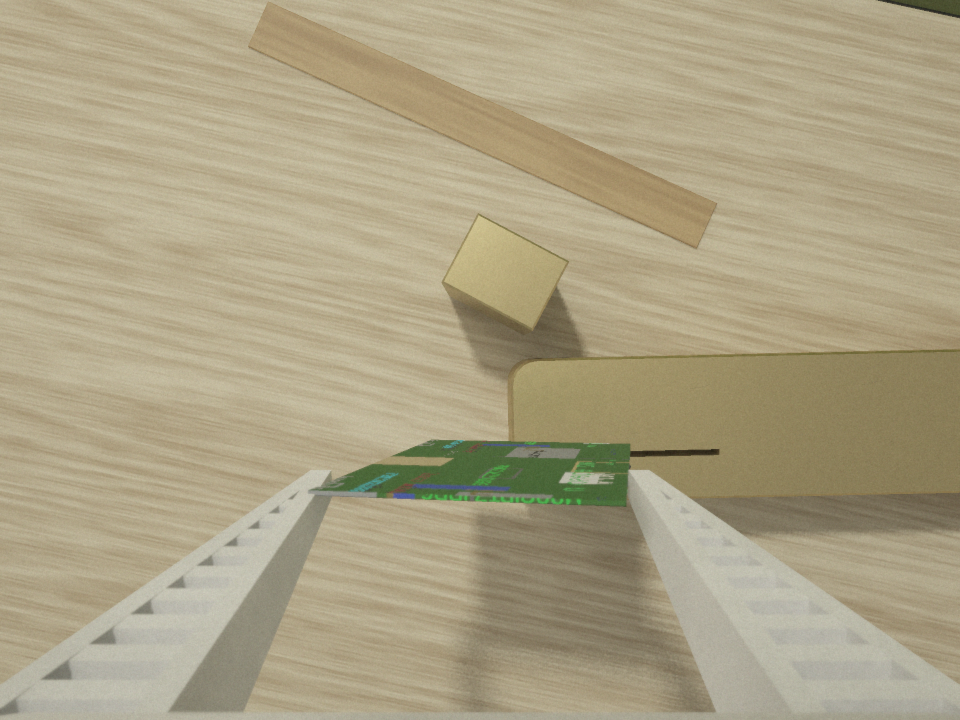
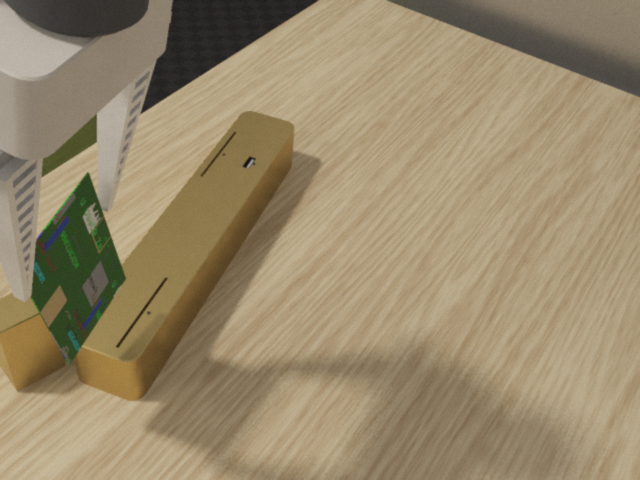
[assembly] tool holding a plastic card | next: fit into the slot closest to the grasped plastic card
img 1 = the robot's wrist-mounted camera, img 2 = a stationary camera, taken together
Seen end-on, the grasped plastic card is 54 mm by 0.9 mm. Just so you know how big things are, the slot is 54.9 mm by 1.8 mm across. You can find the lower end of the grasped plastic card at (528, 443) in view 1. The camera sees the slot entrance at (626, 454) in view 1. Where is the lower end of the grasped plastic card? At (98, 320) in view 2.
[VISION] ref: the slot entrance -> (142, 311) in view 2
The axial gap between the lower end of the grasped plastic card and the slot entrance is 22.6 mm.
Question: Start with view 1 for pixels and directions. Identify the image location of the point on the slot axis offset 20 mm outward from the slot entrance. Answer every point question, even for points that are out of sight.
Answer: (639, 463)
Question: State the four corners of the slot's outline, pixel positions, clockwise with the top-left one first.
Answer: (536, 453), (717, 449), (717, 455), (536, 459)
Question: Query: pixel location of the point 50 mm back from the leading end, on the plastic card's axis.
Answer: (497, 468)
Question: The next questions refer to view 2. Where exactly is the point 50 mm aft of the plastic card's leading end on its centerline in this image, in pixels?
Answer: (74, 265)
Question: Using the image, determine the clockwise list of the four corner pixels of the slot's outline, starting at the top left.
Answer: (164, 277), (167, 278), (118, 347), (115, 346)
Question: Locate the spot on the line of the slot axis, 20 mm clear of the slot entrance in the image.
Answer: (140, 286)
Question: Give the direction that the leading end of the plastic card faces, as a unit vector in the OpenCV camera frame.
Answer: [-0.01, 0.58, 0.81]
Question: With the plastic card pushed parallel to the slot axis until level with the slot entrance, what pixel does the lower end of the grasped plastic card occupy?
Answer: (103, 347)
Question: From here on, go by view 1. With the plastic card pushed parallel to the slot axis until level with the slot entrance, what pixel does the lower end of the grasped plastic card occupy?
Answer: (524, 434)
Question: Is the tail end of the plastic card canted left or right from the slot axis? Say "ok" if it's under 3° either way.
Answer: Left
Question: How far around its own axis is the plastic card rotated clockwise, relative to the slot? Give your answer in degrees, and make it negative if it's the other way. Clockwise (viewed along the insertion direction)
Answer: +1
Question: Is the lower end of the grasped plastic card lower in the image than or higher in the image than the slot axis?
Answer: Higher
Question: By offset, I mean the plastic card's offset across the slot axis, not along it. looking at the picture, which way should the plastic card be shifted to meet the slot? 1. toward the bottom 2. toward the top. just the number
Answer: 1
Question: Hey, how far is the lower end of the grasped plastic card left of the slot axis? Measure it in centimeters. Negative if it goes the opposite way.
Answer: +3.0
